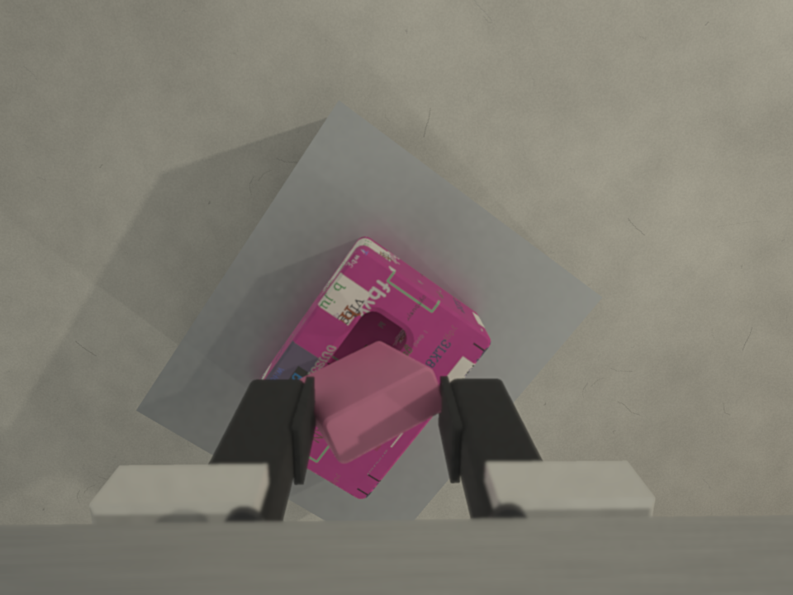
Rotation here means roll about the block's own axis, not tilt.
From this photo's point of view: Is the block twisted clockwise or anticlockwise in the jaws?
anticlockwise
